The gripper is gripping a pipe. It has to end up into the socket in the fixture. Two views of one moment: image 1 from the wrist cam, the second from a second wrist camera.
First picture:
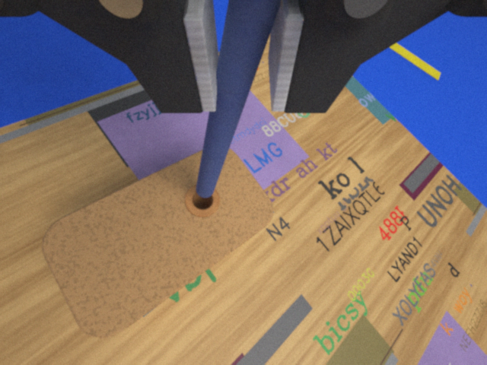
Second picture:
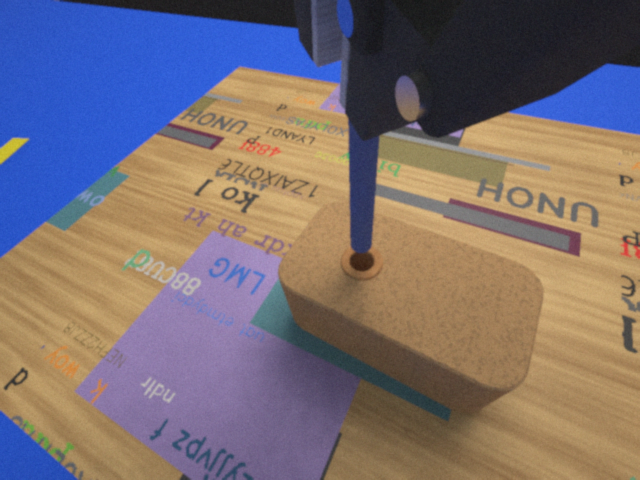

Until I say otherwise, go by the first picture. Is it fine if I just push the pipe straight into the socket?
Yes. It's lined up and straight, so push it straight in.
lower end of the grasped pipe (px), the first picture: (205, 189)
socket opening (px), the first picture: (202, 199)
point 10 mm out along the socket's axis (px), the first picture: (205, 190)
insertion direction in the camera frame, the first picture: [-0.24, 0.40, 0.89]
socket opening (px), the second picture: (361, 260)
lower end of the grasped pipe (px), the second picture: (361, 244)
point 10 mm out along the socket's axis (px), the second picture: (362, 243)
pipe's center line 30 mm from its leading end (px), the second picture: (362, 176)
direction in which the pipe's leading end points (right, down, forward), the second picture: [0.09, 0.60, 0.80]
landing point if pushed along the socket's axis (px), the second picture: (360, 261)
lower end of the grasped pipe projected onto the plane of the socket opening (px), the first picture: (202, 198)

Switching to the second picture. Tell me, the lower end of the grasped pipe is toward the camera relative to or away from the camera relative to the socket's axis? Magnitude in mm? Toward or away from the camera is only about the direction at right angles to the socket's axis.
toward, 0.3 mm

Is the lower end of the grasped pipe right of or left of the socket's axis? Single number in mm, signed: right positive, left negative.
-0.4
